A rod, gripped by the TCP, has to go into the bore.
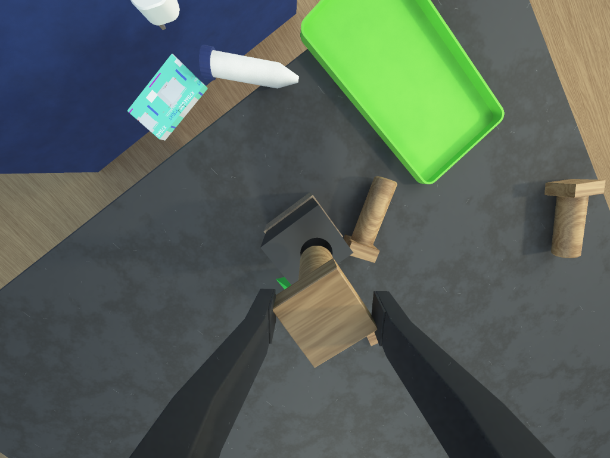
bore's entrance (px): (316, 253)
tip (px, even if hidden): (316, 261)
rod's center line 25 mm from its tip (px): (317, 270)
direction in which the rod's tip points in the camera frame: [0.00, -0.15, 0.99]
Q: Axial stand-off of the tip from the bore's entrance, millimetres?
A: Hard to tell from this far: about 8 to 33 mm. A closer look would help.
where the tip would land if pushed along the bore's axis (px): (314, 253)
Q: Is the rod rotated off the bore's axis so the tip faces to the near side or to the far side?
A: far side
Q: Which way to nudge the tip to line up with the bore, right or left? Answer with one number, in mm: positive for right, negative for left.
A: +2.1
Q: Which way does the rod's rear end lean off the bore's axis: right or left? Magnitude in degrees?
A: left, 2°
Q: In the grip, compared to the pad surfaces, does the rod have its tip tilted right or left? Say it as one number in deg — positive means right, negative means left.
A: -1
